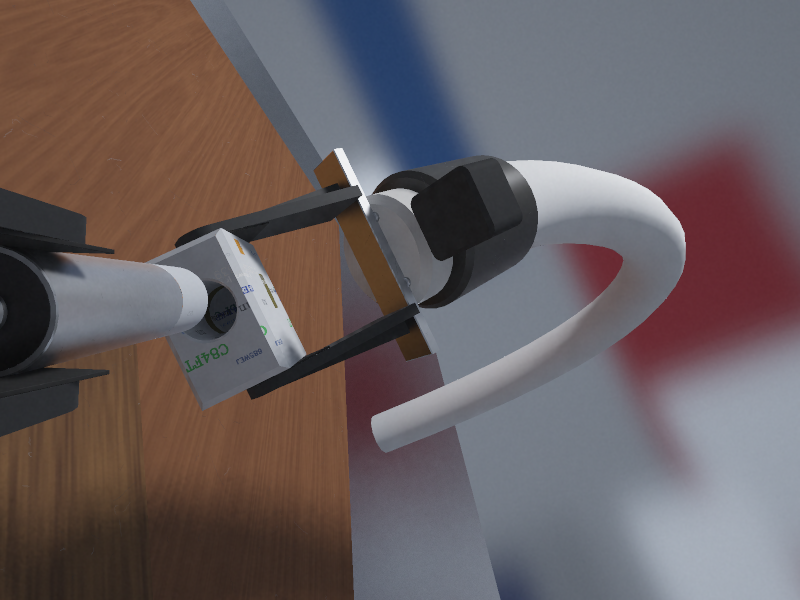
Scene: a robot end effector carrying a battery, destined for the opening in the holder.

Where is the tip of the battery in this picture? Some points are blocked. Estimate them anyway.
[174, 299]
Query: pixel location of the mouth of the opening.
[205, 310]
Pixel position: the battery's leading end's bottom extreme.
[174, 332]
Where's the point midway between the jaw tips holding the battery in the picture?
[49, 309]
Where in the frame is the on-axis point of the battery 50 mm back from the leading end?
[56, 307]
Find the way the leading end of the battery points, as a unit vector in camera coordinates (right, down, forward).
[-0.11, -0.02, 0.99]
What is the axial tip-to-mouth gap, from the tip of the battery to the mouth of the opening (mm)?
24.5 mm
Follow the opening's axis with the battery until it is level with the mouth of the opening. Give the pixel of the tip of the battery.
[205, 300]
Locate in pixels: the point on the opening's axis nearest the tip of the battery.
[173, 311]
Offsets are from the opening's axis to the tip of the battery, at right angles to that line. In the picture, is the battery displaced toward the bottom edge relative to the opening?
No
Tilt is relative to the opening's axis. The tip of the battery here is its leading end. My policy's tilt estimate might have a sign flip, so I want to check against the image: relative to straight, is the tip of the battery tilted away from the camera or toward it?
The tip is tilted away from the camera.
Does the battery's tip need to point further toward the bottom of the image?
Yes
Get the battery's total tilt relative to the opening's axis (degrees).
3°
